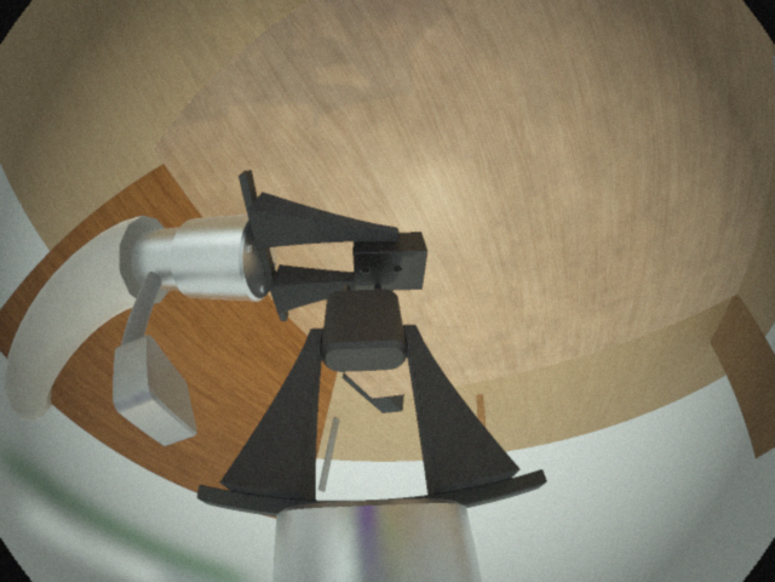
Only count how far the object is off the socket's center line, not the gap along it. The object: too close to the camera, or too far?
Too far
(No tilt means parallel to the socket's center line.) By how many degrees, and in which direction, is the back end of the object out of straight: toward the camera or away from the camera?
4.7°, toward the camera
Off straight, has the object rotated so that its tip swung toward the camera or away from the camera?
Away from the camera
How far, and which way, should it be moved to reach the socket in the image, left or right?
12.3 mm right
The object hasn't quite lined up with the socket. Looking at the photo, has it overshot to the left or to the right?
It has overshot to the left.
